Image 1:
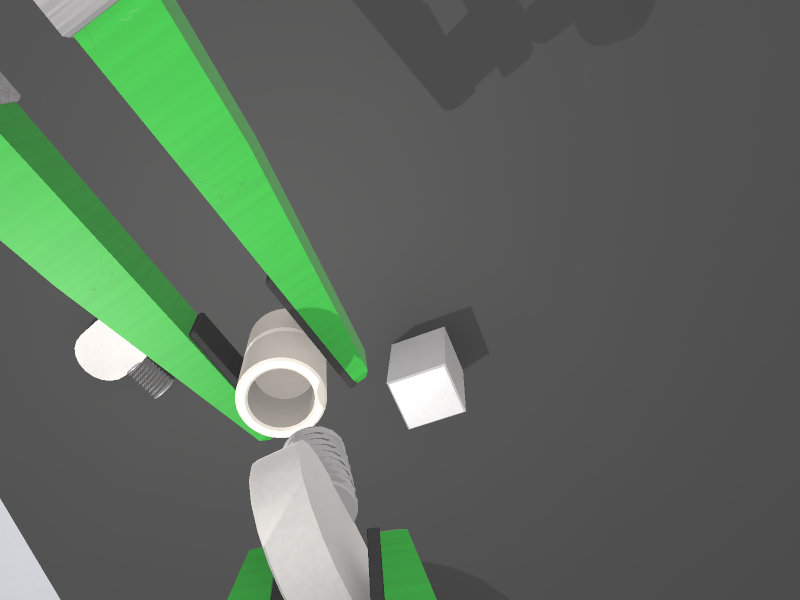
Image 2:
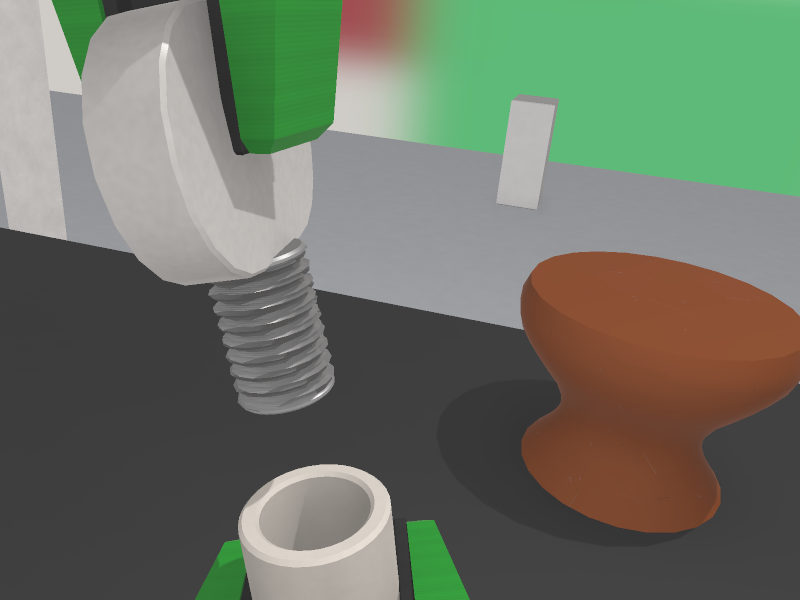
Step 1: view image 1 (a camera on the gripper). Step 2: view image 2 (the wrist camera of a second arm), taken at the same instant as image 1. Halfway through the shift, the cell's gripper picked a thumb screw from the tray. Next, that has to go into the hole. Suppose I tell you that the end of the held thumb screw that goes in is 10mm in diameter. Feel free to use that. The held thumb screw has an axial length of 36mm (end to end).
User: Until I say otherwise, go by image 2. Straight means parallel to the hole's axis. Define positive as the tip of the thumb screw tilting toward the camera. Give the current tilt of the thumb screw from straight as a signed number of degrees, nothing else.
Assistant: 3
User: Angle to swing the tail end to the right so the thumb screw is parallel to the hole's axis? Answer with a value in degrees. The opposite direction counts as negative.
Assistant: 4
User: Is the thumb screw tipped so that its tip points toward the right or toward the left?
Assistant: Its tip points toward the right.
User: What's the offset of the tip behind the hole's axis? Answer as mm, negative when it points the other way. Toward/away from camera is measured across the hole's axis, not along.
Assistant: 7
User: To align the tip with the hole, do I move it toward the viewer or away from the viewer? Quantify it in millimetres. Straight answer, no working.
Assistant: toward, 7 mm
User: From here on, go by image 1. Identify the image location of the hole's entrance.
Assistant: (281, 399)
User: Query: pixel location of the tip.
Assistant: (313, 453)
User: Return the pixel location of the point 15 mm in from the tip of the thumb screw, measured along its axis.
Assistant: (322, 514)
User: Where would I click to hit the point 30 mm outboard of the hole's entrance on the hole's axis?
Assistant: (267, 519)
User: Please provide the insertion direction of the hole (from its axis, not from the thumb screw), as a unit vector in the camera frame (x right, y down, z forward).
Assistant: [-0.11, -0.35, 0.93]
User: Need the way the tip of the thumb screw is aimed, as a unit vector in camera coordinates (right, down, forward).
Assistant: [-0.20, -0.33, 0.92]
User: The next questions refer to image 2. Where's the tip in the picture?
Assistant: (288, 391)
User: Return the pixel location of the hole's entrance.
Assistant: (314, 507)
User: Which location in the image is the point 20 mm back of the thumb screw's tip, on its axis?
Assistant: (239, 195)
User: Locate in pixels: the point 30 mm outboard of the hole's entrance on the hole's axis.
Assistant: (267, 204)
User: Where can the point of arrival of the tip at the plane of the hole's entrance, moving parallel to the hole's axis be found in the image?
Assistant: (300, 469)
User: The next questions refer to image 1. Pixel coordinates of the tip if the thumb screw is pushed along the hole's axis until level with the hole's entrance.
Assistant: (313, 421)
